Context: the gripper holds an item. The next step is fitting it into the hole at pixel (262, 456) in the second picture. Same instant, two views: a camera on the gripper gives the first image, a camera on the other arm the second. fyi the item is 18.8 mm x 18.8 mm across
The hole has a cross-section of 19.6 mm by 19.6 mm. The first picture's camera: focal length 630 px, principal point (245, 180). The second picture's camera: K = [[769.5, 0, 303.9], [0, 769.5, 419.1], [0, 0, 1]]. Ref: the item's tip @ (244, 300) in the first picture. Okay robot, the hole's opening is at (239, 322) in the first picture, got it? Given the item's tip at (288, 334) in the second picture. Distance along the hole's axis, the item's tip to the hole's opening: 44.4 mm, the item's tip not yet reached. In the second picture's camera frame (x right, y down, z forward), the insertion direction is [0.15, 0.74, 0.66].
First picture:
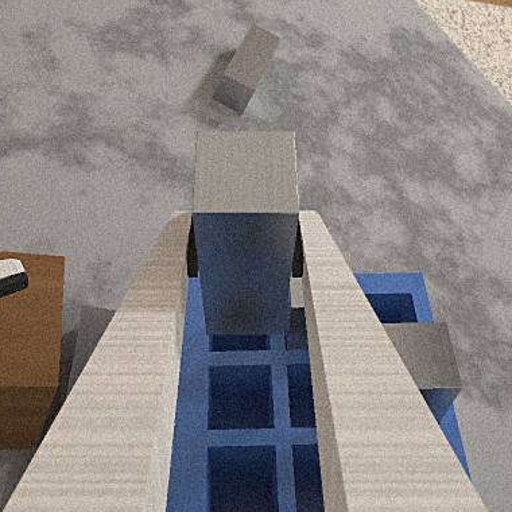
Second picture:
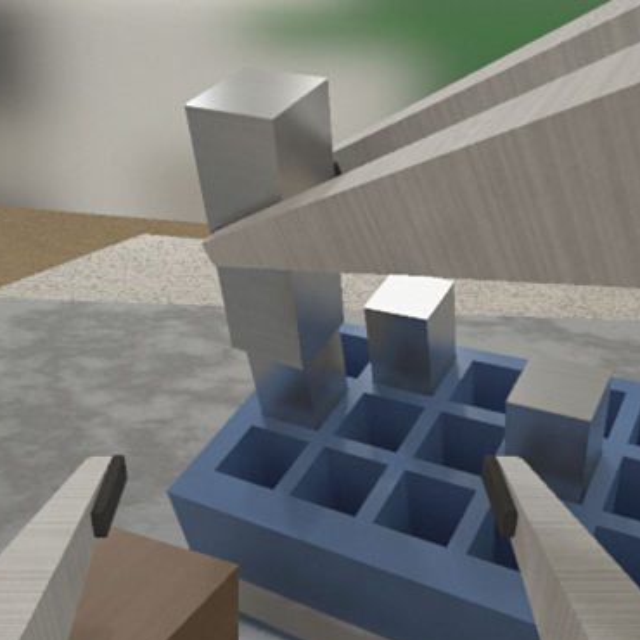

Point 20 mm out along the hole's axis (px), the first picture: (238, 291)
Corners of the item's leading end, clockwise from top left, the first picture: (209, 267), (280, 267), (282, 335), (206, 335)
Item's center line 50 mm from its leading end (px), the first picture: (245, 187)
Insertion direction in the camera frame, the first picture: [0.00, 0.64, 0.77]
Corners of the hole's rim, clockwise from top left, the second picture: (251, 425), (309, 441), (273, 490), (213, 470)
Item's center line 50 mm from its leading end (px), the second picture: (260, 121)
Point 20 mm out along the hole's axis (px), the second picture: (247, 402)
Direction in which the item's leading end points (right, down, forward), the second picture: [0.09, 0.72, 0.69]
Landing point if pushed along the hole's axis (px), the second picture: (316, 468)
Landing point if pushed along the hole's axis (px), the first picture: (244, 371)

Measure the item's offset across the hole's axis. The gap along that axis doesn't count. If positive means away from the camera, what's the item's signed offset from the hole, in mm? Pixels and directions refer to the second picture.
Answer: -10 mm

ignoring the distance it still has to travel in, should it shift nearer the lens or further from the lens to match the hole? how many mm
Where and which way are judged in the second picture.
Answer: further from the lens, 10 mm

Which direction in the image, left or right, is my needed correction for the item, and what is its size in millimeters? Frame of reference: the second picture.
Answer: Left, 14 mm

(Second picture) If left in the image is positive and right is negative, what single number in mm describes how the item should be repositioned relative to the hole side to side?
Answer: +14 mm

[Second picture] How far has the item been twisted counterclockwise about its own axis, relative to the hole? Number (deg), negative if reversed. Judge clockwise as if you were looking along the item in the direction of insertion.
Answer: -1

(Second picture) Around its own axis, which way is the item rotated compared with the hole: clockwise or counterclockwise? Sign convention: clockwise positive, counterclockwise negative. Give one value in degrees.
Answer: 1

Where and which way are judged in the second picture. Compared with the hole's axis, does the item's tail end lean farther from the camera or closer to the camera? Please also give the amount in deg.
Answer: Closer, 3°

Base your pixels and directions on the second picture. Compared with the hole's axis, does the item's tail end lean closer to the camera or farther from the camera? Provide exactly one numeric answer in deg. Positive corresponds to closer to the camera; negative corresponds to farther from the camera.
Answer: 3

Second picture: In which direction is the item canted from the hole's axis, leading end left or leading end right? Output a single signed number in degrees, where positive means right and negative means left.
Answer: -3

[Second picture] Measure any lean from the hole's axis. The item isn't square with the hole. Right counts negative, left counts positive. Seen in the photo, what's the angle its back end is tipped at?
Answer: -3°
